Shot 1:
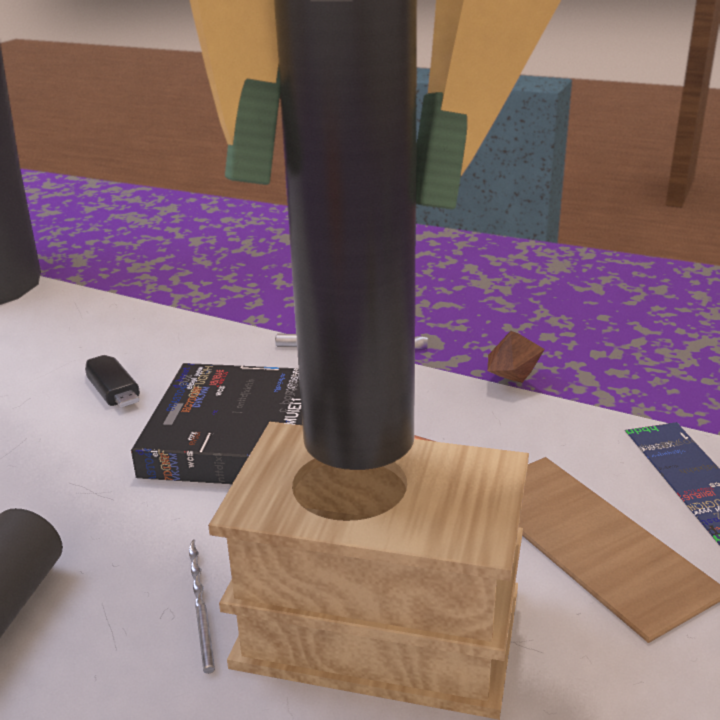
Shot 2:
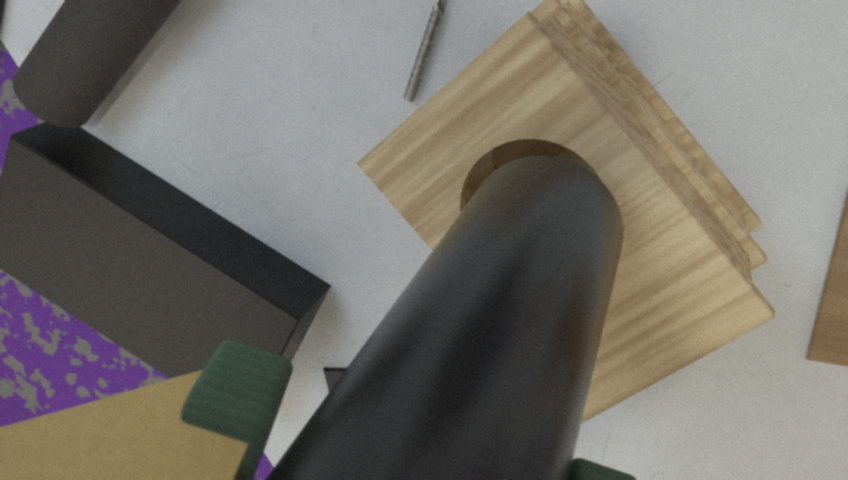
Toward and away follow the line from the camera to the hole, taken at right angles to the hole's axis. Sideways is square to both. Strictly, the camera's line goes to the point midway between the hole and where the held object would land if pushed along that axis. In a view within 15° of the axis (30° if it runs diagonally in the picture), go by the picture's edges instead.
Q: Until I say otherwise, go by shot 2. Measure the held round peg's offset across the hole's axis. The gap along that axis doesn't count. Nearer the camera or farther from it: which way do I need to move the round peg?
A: Farther from it.
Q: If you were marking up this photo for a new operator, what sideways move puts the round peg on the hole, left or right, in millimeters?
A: Left, 3 mm
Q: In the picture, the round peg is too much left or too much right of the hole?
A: Too much right
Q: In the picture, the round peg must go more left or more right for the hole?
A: More left
